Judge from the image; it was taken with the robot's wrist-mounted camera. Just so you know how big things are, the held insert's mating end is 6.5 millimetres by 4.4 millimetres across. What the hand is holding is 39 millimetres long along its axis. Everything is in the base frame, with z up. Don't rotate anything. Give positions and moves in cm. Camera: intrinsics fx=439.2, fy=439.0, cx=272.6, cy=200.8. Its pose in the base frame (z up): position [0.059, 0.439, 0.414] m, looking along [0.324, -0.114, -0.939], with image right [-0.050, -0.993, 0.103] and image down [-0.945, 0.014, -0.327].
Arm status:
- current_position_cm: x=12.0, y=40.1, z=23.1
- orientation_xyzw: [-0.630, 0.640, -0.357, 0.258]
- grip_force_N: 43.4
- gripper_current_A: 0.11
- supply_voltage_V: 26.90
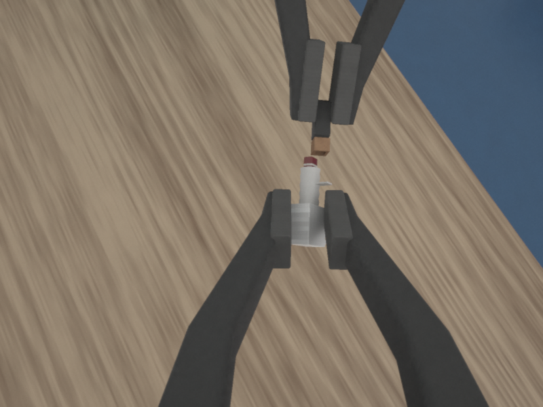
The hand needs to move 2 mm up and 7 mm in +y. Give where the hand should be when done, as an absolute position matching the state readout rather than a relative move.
x=12.0, y=40.8, z=23.3
